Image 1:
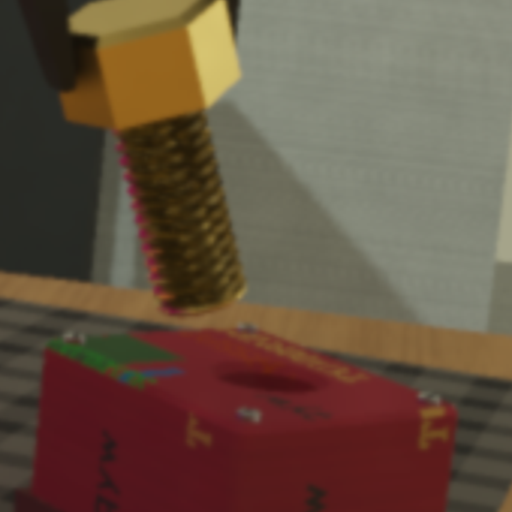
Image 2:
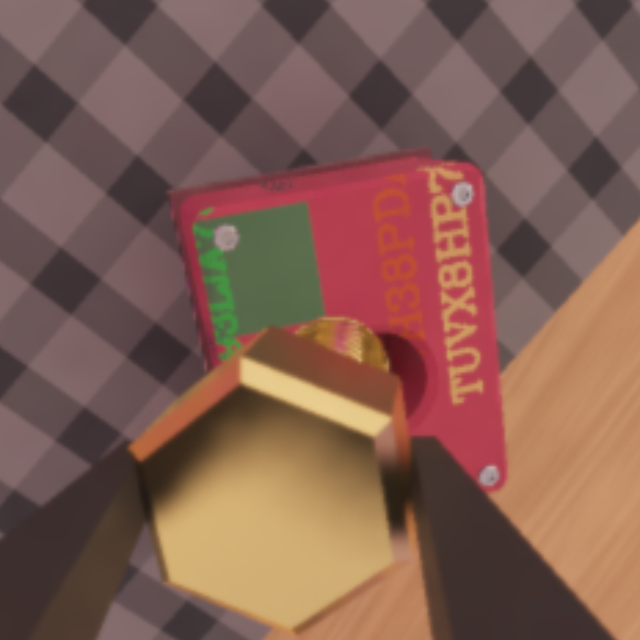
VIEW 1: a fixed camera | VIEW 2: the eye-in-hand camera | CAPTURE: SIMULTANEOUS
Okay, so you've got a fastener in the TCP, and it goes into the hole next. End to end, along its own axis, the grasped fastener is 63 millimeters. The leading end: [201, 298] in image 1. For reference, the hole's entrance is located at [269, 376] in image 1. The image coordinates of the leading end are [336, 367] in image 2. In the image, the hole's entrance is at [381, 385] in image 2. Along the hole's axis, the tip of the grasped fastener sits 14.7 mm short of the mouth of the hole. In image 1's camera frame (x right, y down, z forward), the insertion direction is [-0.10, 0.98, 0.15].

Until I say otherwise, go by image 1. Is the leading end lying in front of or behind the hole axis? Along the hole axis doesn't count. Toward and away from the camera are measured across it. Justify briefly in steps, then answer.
Image 1: leading end at [201, 298], hole at [269, 376]
Image 2: leading end at [336, 367], hole at [381, 385]
Let g be the gap along the axis, d the offset away from image 1's camera, and s the offset to the right in image 1
s ≈ -15.6 mm
In image 1 it looks 14.4 mm out along the axis: 0.97 g + 0.23 d = 14.4
In image 2 it looks 3.3 mm across the axis (down is positive): -0.96 d - 0.26 s = 3.3
Solving: g = 14.7 mm, d = 0.8 mm
So: Behind
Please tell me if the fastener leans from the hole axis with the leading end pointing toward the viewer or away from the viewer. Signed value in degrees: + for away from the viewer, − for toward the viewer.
11
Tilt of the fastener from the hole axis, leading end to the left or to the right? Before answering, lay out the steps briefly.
Leading end at [201, 298]
50 mm back along its center line: [147, 70]
If it were straight, that would be at [227, 58]
The difference has a component of 76.6 px to the left
At about 4.97 px/mm, that's 76.6 / 4.97 = 15.4 mm
Its back end leans asin(15.4 / 50) = 18° that way, so its leading end points to the right
So: Right
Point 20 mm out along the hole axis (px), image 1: [279, 282]
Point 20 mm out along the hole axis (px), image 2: [412, 414]
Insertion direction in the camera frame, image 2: [-0.26, -0.33, 0.91]
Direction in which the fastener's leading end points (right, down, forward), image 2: [0.11, -0.34, 0.93]
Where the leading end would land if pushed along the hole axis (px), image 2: [318, 348]
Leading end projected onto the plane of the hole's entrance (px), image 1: [194, 367]
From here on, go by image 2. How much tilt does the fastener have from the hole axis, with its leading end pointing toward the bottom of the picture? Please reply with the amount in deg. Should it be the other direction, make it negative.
0
